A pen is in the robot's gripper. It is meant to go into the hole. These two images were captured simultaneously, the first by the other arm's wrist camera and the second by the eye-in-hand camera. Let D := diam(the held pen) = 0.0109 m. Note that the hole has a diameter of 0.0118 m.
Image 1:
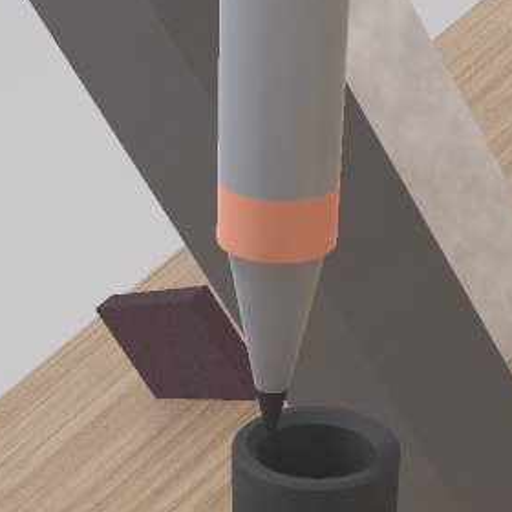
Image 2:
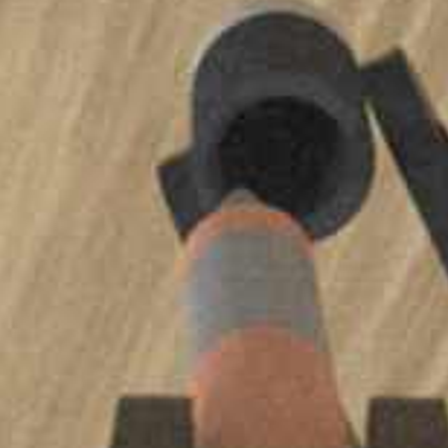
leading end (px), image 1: (270, 430)
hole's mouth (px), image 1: (316, 443)
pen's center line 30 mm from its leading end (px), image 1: (280, 132)
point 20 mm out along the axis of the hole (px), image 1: (321, 253)
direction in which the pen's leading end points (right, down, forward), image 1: [-0.02, 0.84, 0.54]
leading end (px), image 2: (238, 190)
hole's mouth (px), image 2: (283, 162)
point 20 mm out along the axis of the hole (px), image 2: (290, 237)
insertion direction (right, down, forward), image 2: [0.01, -0.40, 0.92]
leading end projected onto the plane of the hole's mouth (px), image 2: (238, 185)
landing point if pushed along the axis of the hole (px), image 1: (270, 443)
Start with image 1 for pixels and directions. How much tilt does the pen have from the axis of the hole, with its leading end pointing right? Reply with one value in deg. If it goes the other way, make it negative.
-1
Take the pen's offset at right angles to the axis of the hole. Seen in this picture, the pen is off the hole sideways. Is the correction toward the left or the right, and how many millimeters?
Toward the right, 4.5 mm
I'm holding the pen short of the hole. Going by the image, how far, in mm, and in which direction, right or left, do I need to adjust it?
4.5 mm, right
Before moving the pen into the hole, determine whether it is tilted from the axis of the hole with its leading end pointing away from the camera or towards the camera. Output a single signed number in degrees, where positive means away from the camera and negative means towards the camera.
1
